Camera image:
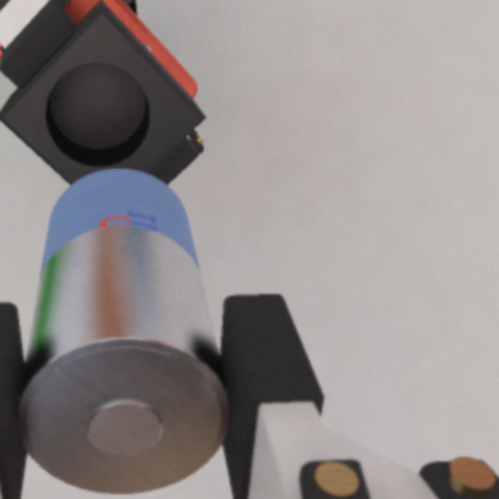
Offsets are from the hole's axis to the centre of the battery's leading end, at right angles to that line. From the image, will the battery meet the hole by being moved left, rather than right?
Yes
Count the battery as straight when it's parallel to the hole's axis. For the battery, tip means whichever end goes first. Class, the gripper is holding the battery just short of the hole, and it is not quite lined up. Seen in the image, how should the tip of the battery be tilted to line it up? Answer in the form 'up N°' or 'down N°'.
down 6°
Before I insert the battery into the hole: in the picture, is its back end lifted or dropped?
Dropped
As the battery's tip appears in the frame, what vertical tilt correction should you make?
Tip tilted down
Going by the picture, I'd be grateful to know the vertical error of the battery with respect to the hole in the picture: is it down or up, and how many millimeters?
Down, 12.7 mm
